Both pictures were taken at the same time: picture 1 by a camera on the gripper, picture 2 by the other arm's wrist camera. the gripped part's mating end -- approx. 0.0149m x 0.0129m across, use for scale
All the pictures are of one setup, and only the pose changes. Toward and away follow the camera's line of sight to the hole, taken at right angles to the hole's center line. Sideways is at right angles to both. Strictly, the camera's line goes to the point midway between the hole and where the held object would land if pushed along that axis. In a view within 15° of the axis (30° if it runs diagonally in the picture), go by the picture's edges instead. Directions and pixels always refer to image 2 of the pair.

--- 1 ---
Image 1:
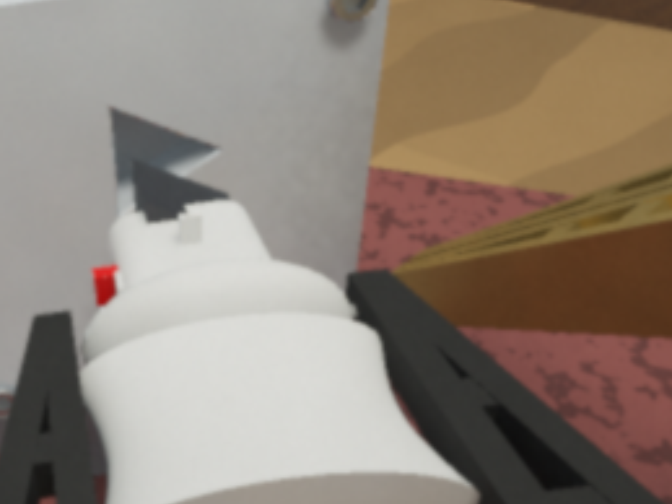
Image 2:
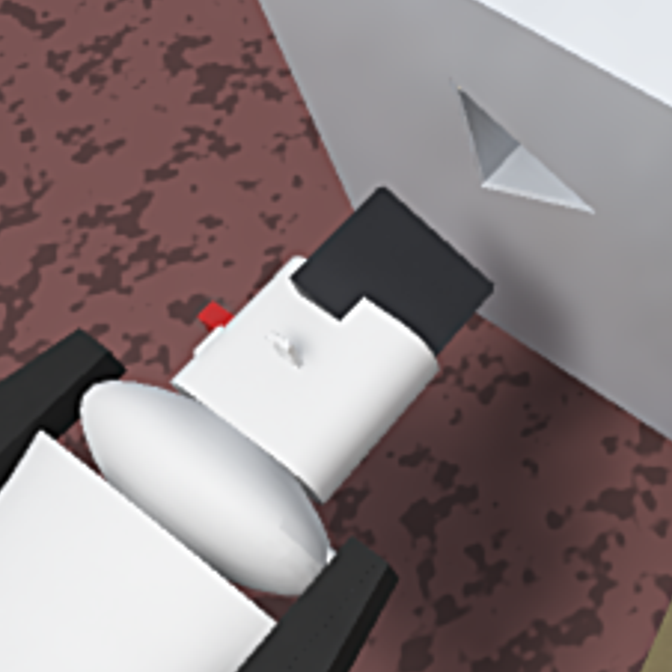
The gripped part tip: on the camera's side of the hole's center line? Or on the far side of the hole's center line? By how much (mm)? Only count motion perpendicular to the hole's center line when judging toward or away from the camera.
0 mm
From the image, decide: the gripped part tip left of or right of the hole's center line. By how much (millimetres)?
0 mm
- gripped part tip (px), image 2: [430, 243]
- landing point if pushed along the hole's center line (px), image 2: [507, 160]
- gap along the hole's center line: 12 mm

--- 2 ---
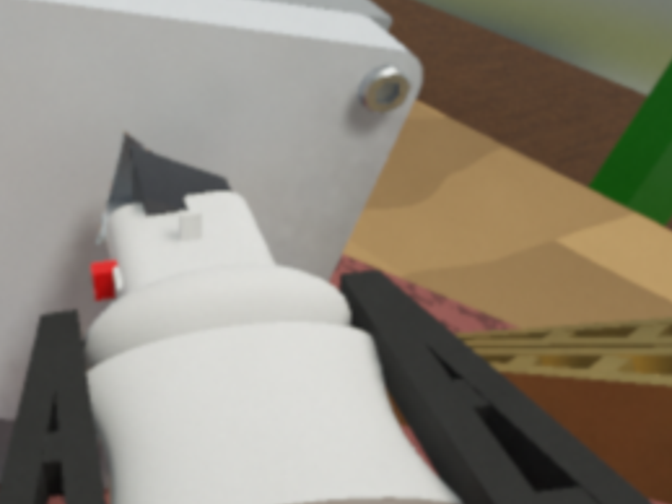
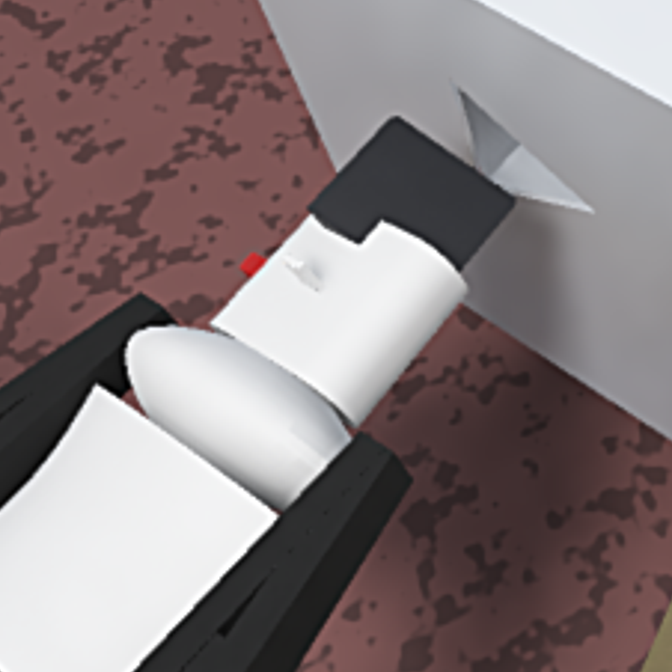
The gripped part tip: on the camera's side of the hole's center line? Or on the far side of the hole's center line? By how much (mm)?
camera's side, 5 mm
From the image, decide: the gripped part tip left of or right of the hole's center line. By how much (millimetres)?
left, 3 mm
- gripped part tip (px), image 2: [457, 173]
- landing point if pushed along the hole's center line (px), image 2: [499, 129]
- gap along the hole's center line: 6 mm

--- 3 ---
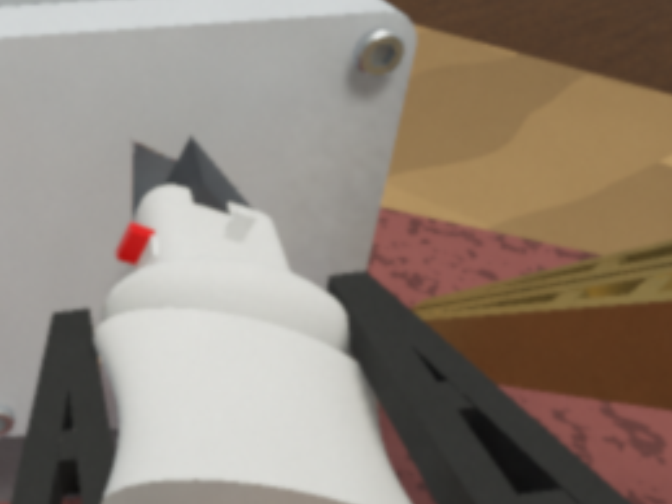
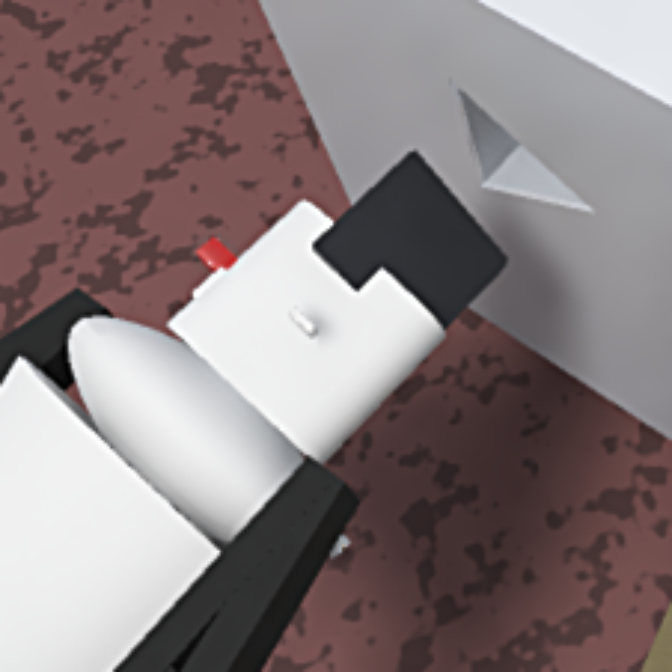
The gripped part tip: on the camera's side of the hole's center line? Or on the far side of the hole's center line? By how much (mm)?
camera's side, 7 mm
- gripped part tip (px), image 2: [445, 200]
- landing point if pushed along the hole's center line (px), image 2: [511, 130]
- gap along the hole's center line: 10 mm

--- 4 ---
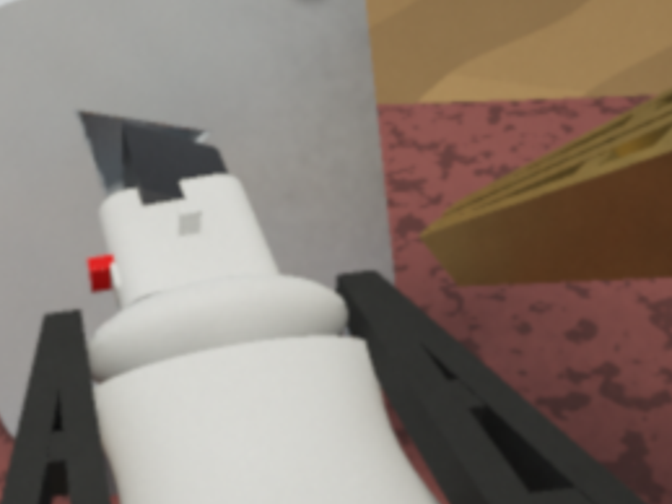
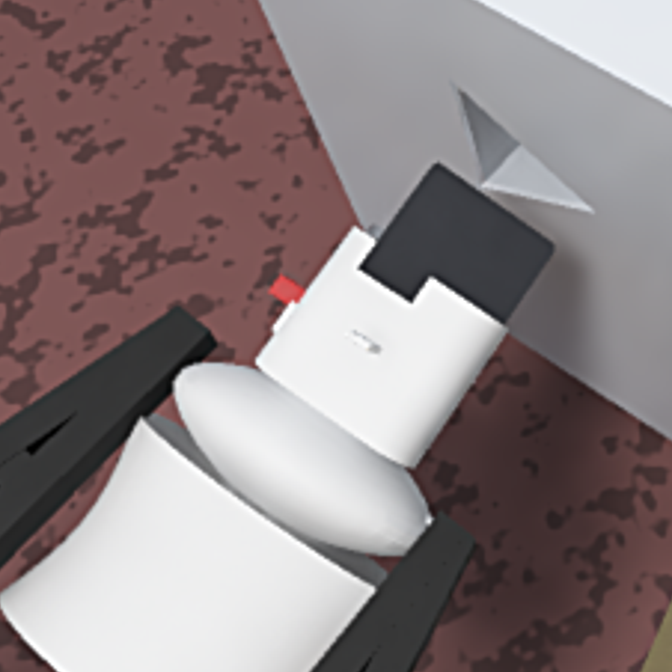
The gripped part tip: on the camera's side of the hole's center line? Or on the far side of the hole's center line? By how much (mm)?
camera's side, 3 mm
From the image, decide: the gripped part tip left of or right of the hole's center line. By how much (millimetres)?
right, 1 mm
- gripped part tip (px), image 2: [487, 199]
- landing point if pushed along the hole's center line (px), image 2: [524, 159]
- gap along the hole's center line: 6 mm
